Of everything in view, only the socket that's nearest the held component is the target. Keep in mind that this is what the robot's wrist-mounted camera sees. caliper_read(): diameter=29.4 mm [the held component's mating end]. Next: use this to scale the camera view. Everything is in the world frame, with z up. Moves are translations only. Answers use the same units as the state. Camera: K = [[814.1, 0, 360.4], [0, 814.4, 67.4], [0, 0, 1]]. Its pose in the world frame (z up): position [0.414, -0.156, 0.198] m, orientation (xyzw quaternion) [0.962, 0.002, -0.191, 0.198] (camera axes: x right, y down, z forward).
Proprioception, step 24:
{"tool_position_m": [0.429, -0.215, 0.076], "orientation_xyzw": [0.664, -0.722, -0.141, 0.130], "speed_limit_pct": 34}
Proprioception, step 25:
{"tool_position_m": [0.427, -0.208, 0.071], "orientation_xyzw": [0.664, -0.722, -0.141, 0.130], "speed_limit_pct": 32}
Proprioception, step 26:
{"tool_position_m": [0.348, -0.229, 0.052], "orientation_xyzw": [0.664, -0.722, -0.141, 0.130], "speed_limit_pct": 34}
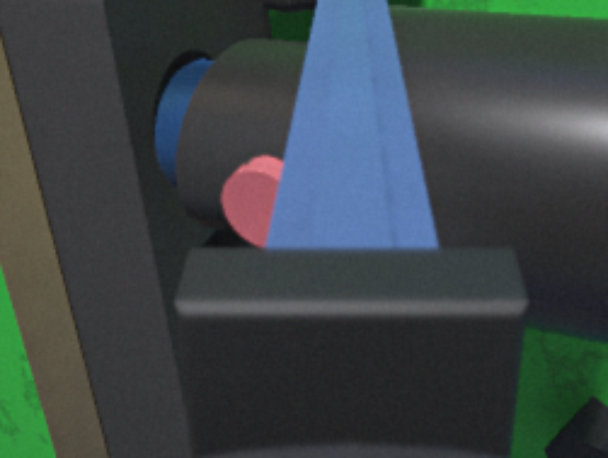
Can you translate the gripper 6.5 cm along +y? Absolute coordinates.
[0.348, -0.164, 0.052]

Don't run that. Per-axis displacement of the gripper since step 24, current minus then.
[-0.081, -0.014, -0.024]

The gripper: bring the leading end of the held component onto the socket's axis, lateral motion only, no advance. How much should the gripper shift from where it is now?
[0.000, -0.006, -0.016]
